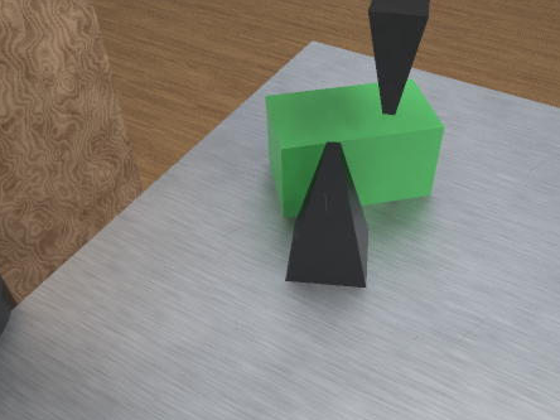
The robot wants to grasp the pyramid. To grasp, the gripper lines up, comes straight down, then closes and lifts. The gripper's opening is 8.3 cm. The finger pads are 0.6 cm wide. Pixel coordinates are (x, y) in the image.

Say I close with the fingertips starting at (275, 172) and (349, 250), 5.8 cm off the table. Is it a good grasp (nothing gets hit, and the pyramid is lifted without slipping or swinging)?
No.
